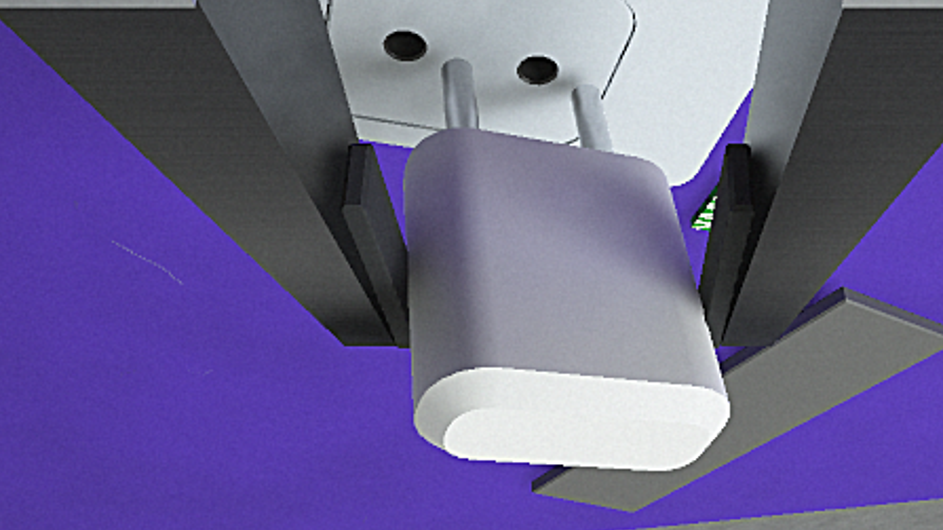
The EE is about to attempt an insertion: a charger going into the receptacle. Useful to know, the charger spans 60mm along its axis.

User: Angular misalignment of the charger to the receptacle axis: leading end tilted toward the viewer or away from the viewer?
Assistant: Away

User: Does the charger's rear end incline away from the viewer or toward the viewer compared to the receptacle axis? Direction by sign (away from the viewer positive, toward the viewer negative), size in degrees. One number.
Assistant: -9

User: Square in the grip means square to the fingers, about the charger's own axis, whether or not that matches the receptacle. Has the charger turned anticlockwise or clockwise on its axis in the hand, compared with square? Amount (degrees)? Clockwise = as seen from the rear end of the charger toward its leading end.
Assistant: Clockwise, 20 deg

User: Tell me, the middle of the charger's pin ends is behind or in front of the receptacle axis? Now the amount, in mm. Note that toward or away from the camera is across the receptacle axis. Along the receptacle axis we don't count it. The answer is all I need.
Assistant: Behind, 1.4 mm

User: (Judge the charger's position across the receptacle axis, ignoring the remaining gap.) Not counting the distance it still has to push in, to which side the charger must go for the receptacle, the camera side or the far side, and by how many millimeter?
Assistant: To the camera side, 1.4 mm.

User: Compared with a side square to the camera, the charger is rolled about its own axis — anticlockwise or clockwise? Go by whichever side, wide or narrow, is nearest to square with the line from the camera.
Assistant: Clockwise

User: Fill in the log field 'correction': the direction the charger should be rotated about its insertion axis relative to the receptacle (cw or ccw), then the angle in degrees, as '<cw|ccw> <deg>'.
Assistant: ccw 3

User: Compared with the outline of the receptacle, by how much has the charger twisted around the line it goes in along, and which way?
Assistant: Clockwise, 3°.

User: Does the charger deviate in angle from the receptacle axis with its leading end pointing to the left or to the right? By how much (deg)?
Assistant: Left, 5 deg
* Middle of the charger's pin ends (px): (522, 81)
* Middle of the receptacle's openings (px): (472, 58)
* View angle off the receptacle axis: 46 deg
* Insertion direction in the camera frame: [-0.06, -0.85, 0.52]
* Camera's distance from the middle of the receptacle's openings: 15.4 cm
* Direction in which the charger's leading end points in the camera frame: [-0.15, -0.76, 0.63]
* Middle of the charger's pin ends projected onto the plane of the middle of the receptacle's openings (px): (522, 66)
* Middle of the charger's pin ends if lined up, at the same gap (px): (472, 74)
